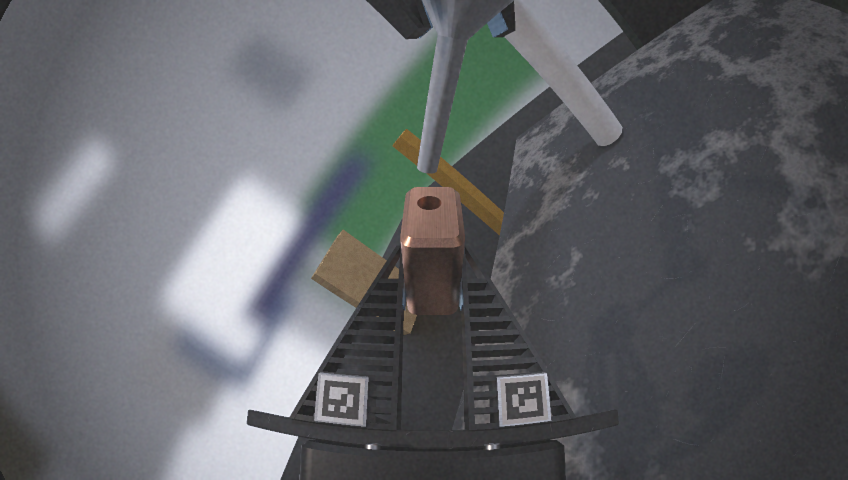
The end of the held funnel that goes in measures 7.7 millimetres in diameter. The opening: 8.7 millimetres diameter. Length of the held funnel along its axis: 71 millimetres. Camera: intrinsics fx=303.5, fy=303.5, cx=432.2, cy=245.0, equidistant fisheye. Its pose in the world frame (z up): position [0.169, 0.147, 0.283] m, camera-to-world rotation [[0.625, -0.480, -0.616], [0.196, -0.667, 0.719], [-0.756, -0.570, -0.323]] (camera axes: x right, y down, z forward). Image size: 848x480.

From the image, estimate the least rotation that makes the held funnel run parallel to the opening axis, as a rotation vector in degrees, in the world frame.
[2, -9, -2]
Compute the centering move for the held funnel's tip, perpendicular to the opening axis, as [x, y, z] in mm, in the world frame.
[-0.5, 6.2, 0.6]
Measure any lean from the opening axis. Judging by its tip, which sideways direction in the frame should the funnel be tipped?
Right
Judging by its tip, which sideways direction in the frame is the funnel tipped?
Left
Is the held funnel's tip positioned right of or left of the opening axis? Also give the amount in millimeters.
0.6 mm left
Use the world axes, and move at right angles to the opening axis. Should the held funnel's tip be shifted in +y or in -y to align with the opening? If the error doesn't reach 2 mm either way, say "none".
+y
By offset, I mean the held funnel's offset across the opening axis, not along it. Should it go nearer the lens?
No
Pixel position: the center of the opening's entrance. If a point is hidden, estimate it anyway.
[429, 202]
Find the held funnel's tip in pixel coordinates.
[427, 168]
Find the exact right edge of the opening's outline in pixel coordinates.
[441, 202]
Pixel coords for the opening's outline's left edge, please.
[417, 202]
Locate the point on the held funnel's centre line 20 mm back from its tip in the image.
[439, 106]
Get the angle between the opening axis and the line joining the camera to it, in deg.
55
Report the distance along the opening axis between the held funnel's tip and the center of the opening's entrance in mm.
17.0 mm
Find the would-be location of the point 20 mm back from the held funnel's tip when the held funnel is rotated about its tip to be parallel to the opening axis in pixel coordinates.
[426, 105]
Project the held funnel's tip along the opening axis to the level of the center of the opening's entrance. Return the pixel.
[427, 213]
